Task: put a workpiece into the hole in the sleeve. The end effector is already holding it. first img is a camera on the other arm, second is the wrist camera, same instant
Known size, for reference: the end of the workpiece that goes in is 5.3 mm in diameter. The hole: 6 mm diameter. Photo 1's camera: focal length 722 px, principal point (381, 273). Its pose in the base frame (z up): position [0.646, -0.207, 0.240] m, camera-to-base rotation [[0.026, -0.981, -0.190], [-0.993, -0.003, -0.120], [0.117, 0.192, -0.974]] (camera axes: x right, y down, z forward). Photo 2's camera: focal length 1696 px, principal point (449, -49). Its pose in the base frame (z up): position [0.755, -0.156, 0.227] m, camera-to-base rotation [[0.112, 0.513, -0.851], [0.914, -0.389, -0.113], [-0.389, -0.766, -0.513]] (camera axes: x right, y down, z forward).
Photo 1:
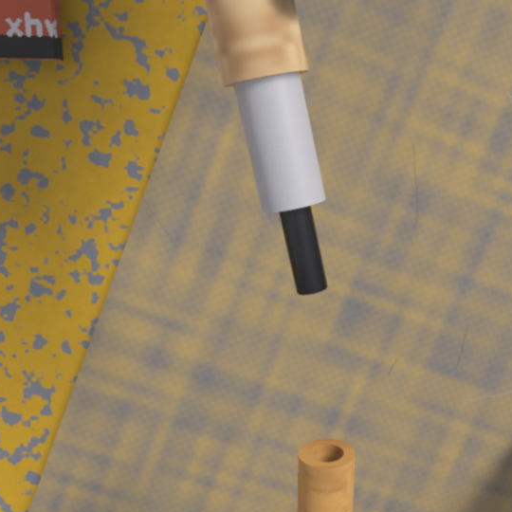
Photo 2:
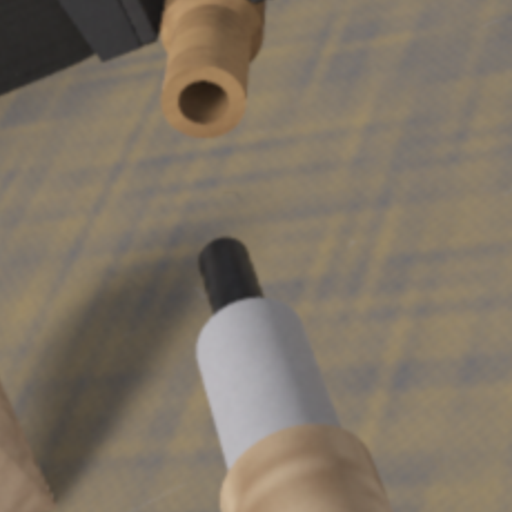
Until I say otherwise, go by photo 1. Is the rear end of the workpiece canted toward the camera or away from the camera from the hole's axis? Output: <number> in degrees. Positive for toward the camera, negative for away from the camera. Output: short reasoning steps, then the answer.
If it were straight, the workpiece would be seen about 72° from end-on
It's seen about 77° from end-on
Its rear end leans 77 - 72 = 5° away from the camera, so its leading end points toward the camera
Answer: -5

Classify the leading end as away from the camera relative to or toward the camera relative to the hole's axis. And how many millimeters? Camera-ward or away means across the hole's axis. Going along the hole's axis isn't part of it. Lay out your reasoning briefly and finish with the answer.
Photo 1: leading end at (312, 290), hole at (326, 452)
Photo 2: leading end at (222, 257), hole at (203, 102)
Let g be the gap along the axis, d the offset away from photo 1's camera, and s the offset to the right in photo 1
s ≈ -3.0 mm
In photo 1 it looks 26.3 mm out along the axis: 0.86 g + 0.51 d + 0.01 s = 26.3
In photo 2 it looks 3.9 mm across the axis (right is positive): 0.51 d - 0.86 s = 3.9
Solving: g = 29.1 mm, d = 2.6 mm
Answer: Away, 2.6 mm

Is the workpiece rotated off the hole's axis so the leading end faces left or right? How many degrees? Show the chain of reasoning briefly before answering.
Leading end at (312, 290)
30 mm back along its center line: (273, 109)
If it were straight, that would be at (315, 106)
The difference has a component of 43.3 px left
At about 6.44 px/mm, that's 43.3 / 6.44 = 6.7 mm
Its rear end leans asin(6.7 / 30) = 13° that way, so its leading end points right
Answer: Right, 13°

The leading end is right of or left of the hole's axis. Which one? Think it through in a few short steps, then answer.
Leading end at (312, 290), hole at (326, 452)
Gap along the axis ≈ 29.1 mm
Pushed straight in, it lands at (309, 445)
Its miss has a component of 17.2 px left
Scale that way ≈ 5.66 px/mm
Offset = 17.2 / 5.66 = 3.0 mm
Answer: Left

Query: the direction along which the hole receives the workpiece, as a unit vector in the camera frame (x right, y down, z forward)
[-0.05, 0.96, 0.29]

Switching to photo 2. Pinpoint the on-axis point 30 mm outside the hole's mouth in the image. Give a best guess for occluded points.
(184, 253)

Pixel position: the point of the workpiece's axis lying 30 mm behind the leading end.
(286, 450)

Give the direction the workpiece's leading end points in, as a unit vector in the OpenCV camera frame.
[-0.30, -0.41, 0.86]

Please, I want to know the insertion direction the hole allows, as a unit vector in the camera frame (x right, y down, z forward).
[-0.07, -0.43, 0.90]

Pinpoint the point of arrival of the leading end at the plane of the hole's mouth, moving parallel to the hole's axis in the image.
(236, 110)

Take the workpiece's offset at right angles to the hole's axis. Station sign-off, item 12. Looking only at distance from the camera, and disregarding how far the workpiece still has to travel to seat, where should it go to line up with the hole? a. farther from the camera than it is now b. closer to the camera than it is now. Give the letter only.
b
